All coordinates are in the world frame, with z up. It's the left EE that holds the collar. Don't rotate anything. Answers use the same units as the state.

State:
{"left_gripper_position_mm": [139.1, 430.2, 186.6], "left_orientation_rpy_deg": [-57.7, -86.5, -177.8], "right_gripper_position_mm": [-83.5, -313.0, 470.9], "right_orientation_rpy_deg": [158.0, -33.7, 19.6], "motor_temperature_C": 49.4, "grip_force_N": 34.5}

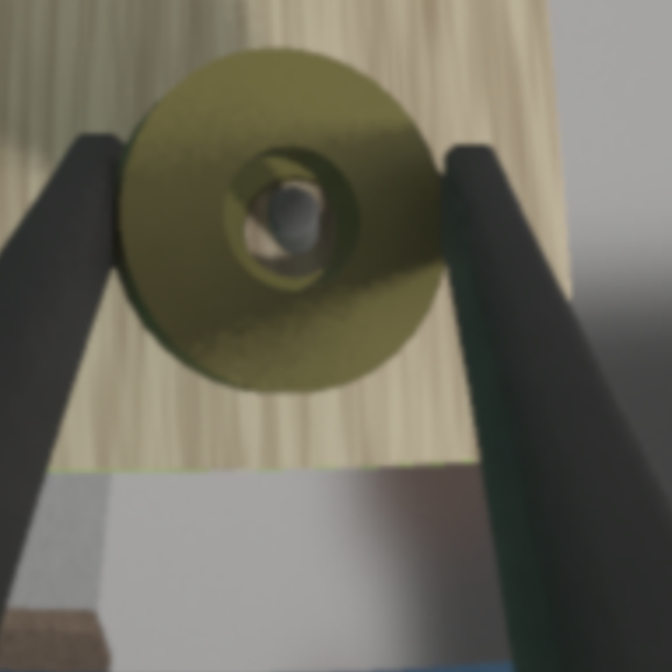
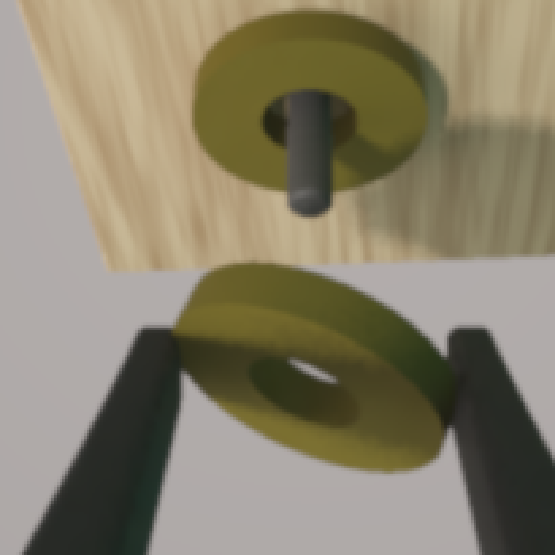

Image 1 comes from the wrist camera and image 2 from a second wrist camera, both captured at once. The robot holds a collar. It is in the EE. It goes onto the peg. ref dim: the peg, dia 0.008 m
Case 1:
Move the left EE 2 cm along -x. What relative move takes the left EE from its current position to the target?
[-20.0, 0.0, 0.0]
